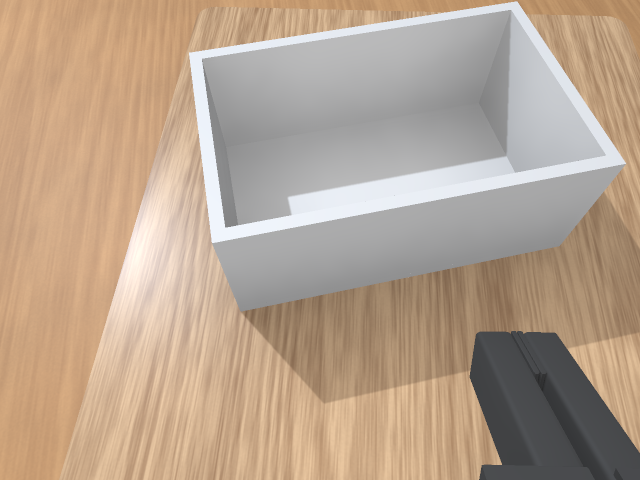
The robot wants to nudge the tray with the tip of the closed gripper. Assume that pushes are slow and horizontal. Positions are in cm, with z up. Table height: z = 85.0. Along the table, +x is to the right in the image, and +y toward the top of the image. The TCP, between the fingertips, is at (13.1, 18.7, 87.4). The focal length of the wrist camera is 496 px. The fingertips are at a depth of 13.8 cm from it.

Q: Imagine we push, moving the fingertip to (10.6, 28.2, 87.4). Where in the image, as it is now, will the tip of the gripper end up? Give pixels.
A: (394, 108)

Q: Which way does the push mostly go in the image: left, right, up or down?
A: up

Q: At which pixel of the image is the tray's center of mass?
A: (380, 163)

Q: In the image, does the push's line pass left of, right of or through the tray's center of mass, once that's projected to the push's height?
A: Right of it

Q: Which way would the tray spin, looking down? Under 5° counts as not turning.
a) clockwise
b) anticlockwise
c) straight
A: b

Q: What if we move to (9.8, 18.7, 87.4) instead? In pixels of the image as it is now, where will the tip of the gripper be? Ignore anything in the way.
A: (392, 356)

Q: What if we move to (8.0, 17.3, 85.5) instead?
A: (328, 423)
